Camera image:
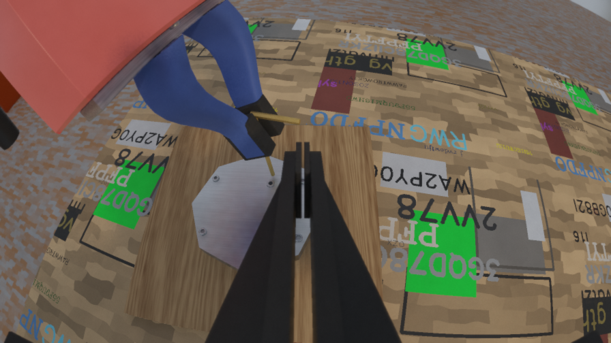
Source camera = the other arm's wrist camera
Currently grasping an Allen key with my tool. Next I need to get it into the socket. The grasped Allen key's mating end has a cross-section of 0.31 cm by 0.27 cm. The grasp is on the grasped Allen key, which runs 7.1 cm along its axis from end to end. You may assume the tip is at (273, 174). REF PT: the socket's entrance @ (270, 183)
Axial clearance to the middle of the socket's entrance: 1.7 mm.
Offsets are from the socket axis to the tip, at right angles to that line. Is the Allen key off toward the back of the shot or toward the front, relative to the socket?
Toward the back
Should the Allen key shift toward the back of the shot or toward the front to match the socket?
Toward the front
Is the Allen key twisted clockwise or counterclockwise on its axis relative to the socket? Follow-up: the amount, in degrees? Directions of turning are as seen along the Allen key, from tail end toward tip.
Can't tell exactly from this view: probably between 67° clockwise and 4° clockwise. A closer look or another angle would help.
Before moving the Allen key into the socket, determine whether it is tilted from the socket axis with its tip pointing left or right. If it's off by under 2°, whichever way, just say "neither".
Right
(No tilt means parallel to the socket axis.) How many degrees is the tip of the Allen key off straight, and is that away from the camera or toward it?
8°, away from the camera
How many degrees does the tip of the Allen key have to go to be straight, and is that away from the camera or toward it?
8°, toward the camera
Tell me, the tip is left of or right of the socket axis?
Right
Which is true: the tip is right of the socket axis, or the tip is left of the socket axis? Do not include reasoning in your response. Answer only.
Right
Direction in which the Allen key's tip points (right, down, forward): [0.05, 0.45, 0.89]
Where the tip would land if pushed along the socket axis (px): (273, 175)
